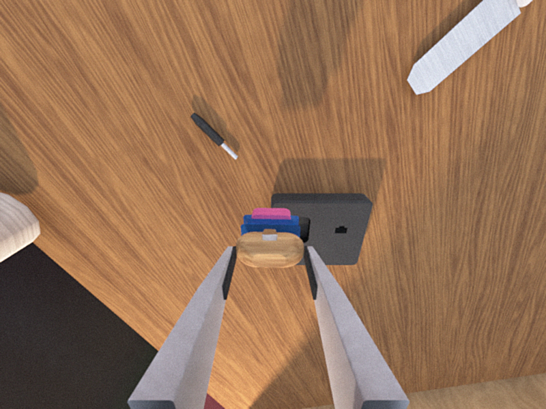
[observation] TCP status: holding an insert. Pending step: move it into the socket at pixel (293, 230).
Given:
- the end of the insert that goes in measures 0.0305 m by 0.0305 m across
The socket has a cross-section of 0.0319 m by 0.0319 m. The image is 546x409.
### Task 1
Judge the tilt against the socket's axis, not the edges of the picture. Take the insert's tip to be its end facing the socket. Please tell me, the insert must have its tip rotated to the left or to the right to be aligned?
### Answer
To the left.

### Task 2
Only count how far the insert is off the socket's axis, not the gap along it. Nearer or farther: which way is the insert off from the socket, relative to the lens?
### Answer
Nearer

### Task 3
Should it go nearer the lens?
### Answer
No

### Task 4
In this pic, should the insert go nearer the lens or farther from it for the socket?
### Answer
Farther

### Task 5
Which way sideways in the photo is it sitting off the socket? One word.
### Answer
left

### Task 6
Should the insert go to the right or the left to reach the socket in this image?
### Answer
The right

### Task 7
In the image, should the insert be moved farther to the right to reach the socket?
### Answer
Yes
